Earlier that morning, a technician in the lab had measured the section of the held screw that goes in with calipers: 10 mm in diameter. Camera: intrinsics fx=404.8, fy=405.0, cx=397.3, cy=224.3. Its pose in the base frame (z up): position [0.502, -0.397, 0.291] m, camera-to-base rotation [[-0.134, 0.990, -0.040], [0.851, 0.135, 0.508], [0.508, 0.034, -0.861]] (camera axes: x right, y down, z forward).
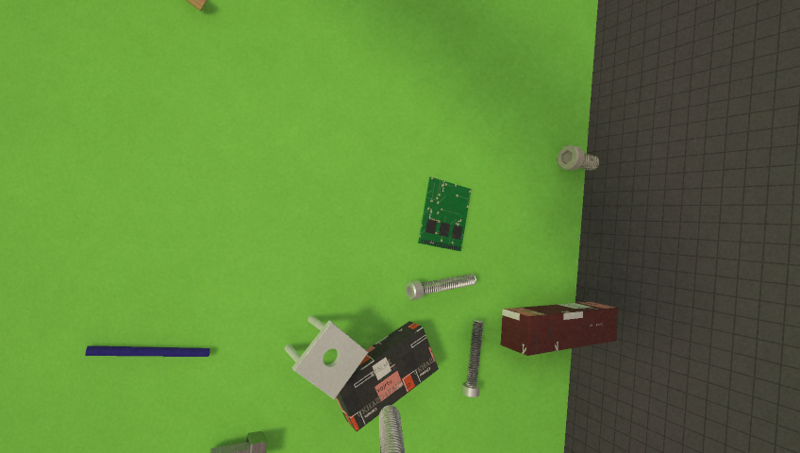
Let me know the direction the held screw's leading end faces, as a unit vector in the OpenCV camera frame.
[-0.06, -0.02, 1.00]
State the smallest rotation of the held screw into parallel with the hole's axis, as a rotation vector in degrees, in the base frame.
[-27, -3, 0]
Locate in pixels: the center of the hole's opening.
[331, 357]
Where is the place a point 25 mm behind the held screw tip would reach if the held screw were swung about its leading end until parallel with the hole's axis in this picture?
[419, 441]
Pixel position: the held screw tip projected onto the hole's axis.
[390, 408]
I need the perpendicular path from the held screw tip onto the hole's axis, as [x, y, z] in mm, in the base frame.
[-3.0, 0.0, 0.0]
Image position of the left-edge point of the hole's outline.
[322, 359]
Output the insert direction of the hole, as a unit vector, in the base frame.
[0.00, 0.00, -1.00]
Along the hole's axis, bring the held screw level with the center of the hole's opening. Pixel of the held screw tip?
[330, 362]
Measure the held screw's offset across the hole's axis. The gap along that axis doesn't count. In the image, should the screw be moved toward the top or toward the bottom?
Top
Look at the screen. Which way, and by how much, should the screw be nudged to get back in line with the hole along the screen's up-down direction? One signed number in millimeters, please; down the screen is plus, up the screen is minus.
-3 mm
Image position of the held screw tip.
[389, 415]
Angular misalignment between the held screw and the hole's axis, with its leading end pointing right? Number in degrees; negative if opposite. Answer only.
+27
